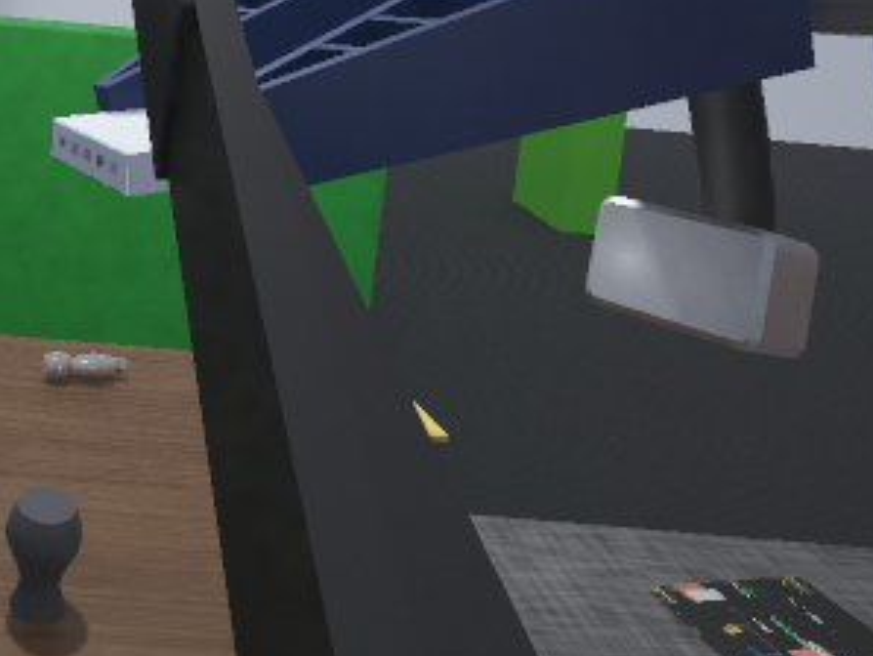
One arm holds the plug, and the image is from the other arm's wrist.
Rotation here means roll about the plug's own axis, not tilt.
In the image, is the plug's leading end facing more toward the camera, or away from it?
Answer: toward
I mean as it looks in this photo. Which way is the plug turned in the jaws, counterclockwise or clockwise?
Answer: clockwise
